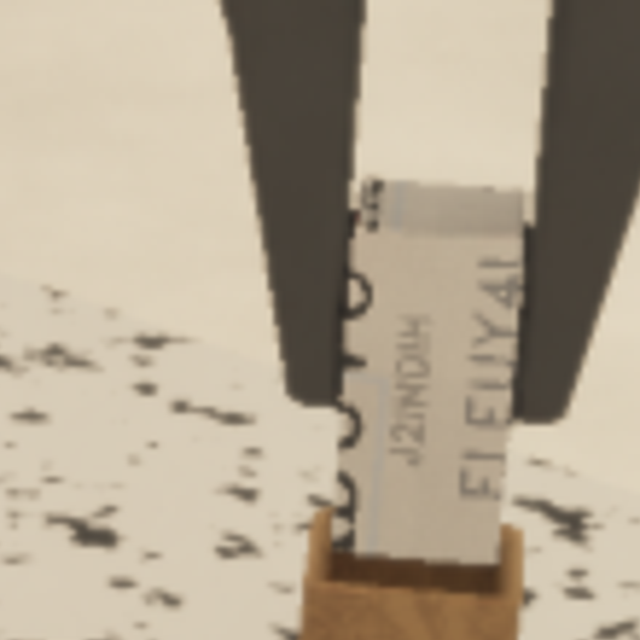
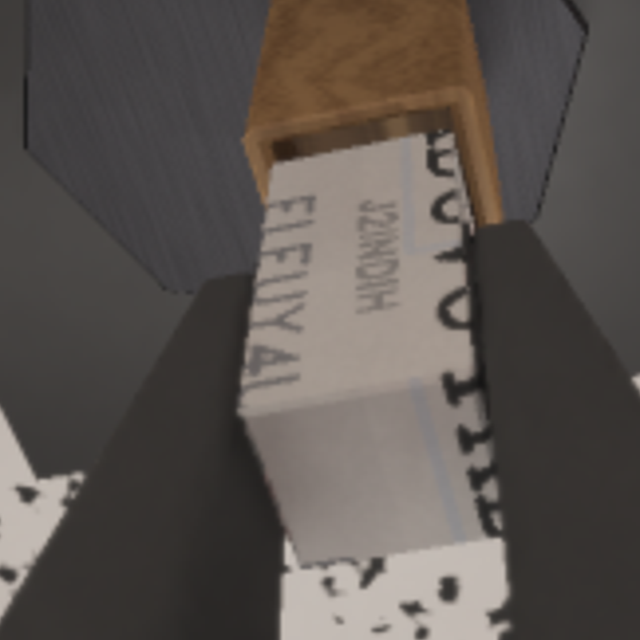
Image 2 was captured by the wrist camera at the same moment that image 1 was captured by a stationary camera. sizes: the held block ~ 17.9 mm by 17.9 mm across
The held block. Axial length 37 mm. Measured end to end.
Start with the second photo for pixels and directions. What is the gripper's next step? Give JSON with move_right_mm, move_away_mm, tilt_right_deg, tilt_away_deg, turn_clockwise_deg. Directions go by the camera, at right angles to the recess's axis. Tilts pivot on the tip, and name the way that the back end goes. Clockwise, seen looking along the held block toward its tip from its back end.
{"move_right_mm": -0.1, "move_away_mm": 0.3, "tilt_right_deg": 0, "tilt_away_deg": 0, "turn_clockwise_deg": 0}
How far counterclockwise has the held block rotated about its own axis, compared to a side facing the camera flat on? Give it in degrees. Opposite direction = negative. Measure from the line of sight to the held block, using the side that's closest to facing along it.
13
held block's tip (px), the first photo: (415, 531)
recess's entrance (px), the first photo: (415, 553)
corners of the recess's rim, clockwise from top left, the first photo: (334, 515), (502, 530), (499, 593), (326, 578)
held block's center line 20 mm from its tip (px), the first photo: (429, 358)
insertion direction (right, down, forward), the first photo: [-0.05, 0.94, 0.34]
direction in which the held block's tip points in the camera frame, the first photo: [-0.04, 0.94, 0.33]
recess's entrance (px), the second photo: (380, 206)
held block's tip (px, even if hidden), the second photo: (381, 218)
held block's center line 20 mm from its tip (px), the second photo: (381, 340)
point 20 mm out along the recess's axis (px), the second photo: (379, 322)
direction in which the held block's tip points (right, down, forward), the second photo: [0.00, -0.53, 0.85]
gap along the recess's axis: 3 mm
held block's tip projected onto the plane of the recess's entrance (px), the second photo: (381, 203)
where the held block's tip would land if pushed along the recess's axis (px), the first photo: (413, 554)
